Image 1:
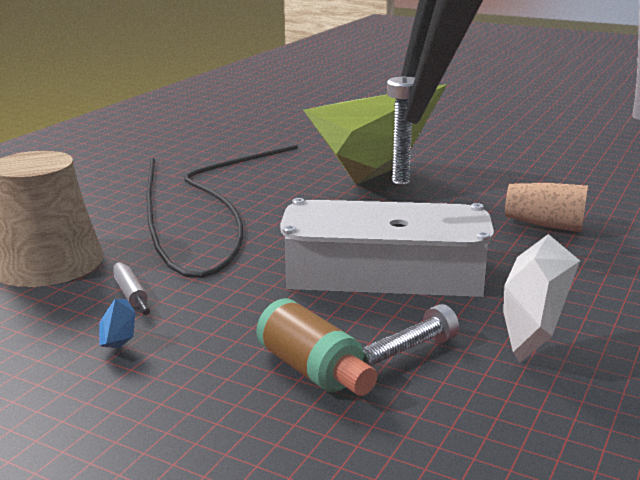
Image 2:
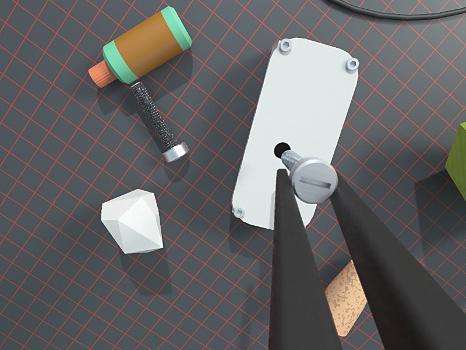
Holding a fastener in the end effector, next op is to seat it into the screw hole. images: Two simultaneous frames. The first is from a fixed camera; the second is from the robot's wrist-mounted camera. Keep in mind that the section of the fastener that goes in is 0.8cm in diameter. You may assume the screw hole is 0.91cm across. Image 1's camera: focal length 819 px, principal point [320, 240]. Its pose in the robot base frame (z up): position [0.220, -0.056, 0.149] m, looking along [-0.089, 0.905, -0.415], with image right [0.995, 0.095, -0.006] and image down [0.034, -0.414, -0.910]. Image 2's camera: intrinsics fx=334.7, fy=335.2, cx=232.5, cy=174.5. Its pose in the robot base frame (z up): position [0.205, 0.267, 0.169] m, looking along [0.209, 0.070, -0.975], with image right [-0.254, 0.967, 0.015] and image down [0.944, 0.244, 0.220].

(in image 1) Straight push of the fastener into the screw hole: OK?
Yes. It's lined up and straight, so push it straight in.
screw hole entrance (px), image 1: [398, 223]
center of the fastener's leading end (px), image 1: [401, 181]
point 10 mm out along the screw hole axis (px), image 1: [399, 203]
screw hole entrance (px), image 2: [282, 150]
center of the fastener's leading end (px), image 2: [289, 158]
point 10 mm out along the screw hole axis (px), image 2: [285, 153]
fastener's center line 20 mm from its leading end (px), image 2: [298, 166]
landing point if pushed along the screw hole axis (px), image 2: [282, 151]
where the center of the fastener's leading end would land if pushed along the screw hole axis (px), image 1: [399, 223]
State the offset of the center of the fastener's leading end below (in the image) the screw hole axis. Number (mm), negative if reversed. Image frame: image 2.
0.2
